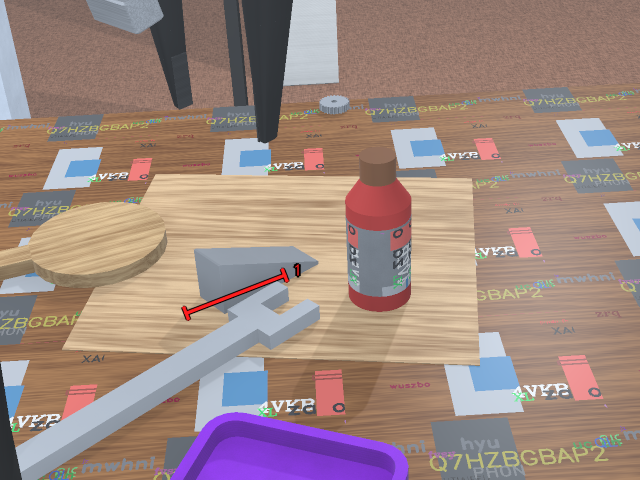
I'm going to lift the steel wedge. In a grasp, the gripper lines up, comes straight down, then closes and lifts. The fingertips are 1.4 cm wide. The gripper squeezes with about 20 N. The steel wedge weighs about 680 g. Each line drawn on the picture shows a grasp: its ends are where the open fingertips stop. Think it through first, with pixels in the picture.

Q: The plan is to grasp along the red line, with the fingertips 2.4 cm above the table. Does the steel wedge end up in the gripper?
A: Open fingertips: (186, 313) and (284, 275)
Way in: clear.
Between the pads: nothing. They close 0.4 cm to the side of it.
Answer: No
